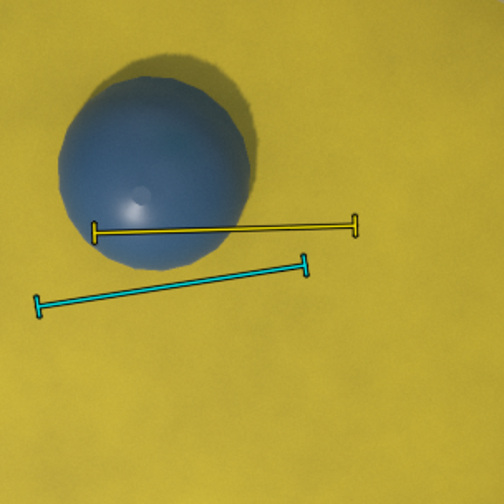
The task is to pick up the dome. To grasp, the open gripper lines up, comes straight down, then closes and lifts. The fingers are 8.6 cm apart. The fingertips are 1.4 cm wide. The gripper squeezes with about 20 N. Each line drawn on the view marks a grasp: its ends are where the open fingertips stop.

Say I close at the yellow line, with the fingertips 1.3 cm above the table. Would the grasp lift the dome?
No.
